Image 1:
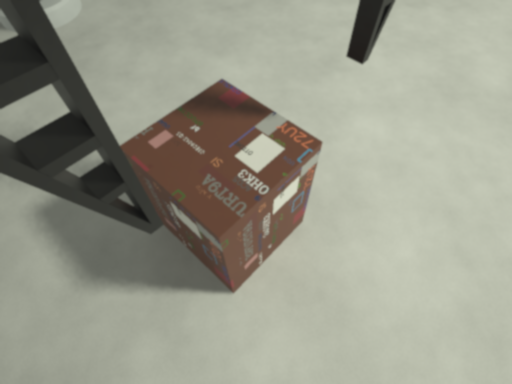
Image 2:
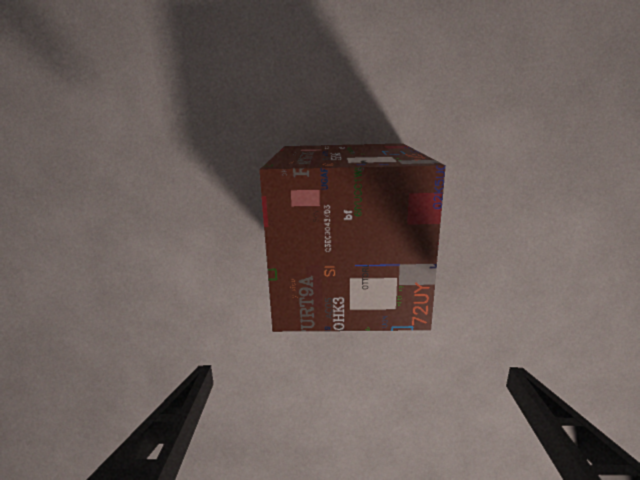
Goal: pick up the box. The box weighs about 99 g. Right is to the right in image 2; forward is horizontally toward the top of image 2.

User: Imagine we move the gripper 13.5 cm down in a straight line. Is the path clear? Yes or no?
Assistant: No
